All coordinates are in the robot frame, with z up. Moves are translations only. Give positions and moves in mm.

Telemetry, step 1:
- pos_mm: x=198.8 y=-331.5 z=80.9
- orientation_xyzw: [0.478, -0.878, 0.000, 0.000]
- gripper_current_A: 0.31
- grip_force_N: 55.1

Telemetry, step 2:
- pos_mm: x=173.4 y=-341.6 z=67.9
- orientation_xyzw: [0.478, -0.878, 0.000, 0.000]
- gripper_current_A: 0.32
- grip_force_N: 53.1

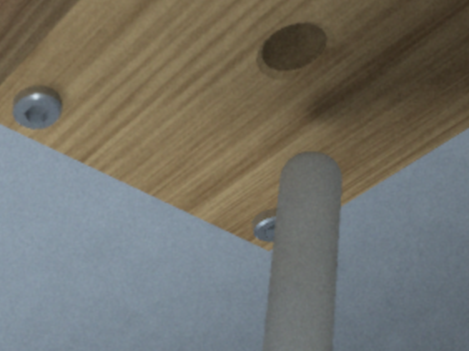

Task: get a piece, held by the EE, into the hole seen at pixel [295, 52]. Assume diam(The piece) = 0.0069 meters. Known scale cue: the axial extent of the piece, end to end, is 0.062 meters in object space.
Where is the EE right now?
x=173.4 y=-341.6 z=67.9
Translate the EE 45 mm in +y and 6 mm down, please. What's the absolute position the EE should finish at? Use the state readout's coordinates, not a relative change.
x=173.4 y=-296.6 z=61.9
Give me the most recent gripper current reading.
0.32 A
